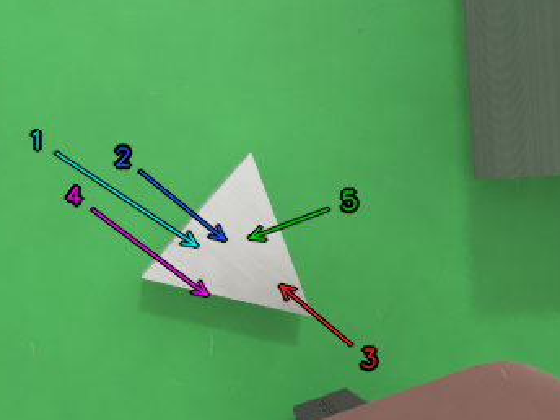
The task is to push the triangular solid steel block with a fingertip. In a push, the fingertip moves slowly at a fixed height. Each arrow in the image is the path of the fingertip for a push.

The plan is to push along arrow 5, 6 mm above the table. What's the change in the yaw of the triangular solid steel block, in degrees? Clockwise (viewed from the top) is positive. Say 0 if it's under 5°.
0
